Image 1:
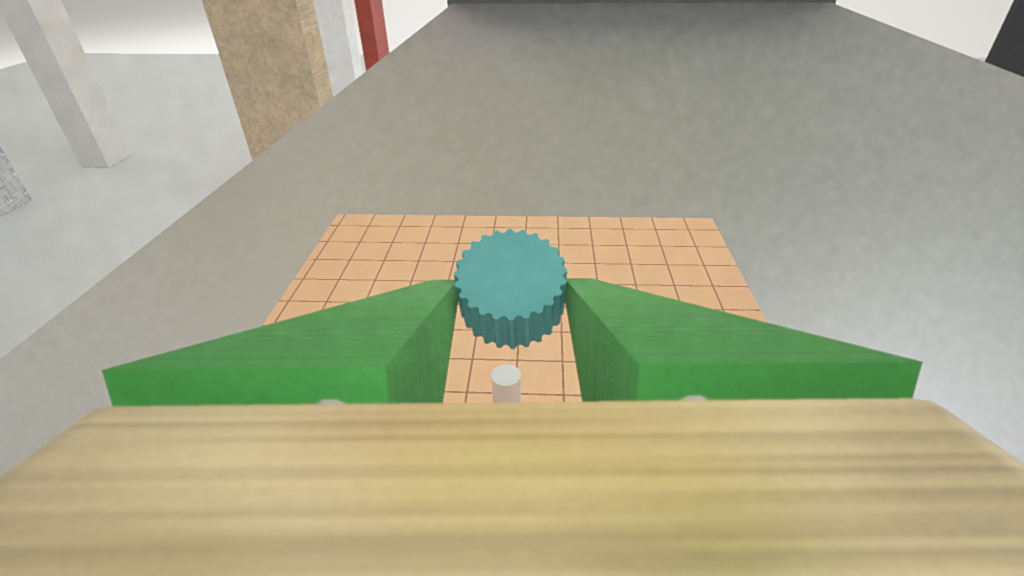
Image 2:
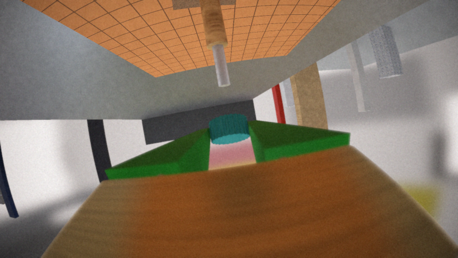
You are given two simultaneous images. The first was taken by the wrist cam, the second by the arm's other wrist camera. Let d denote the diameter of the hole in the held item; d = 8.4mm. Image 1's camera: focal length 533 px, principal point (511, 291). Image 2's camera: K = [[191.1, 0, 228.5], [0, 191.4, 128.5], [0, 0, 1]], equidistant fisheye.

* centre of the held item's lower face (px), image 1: (512, 303)
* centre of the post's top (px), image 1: (506, 374)
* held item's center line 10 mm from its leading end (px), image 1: (510, 279)
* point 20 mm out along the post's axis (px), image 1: (504, 317)
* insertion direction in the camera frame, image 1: [0.02, 0.81, 0.59]
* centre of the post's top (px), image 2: (224, 85)
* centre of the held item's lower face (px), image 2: (227, 121)
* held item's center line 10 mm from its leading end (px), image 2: (230, 135)
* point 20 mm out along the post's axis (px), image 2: (229, 114)
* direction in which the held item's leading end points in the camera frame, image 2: [-0.16, -0.95, 0.28]
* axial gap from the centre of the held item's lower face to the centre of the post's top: 24.1 mm
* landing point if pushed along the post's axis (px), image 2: (221, 86)
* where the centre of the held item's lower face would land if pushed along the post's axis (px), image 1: (513, 373)

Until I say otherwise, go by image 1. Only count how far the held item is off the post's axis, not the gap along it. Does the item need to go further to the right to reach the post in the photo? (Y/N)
N

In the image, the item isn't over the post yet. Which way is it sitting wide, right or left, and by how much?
Right, 2.1 mm

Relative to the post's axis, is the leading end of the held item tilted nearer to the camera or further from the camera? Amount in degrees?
further, 19°

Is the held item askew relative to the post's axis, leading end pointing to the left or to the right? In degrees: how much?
right, 1°

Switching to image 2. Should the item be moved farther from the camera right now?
No

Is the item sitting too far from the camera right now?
Yes
